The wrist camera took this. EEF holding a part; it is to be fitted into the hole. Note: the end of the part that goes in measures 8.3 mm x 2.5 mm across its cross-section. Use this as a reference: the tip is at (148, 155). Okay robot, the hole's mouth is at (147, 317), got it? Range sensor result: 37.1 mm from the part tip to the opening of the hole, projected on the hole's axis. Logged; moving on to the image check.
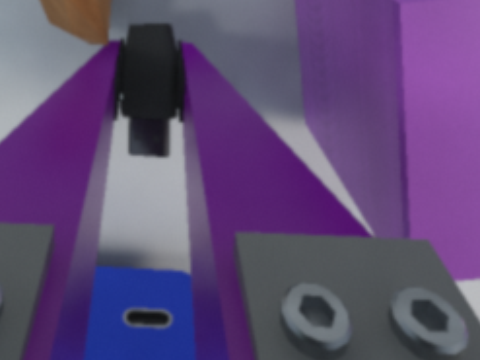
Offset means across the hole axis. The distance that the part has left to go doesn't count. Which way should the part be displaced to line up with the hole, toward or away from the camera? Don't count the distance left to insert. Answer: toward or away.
away
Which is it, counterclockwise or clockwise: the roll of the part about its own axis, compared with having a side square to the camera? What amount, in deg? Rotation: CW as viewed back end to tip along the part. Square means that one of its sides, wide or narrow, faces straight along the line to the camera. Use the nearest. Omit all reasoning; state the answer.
Clockwise, 20 deg
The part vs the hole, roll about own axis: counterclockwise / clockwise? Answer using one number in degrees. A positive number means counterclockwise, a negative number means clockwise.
-19
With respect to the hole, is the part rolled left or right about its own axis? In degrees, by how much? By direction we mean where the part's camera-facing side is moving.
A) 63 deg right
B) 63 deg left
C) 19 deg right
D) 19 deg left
D
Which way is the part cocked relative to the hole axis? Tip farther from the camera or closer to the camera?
Closer
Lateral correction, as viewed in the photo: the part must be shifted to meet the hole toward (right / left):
Right
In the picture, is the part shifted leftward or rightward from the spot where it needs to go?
It's shifted leftward.
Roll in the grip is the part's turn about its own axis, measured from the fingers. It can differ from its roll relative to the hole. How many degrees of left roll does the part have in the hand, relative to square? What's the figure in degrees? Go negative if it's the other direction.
+20
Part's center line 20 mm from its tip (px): (150, 49)
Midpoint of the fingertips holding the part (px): (150, 56)
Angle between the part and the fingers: 120 deg
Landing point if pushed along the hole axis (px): (143, 322)
